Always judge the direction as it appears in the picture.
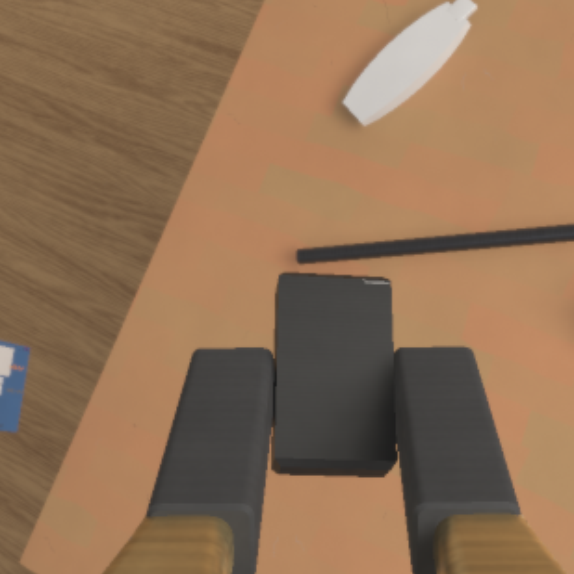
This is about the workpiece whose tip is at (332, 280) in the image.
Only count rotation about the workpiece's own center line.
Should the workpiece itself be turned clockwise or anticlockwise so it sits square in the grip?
Anticlockwise

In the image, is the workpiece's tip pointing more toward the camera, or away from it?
Away
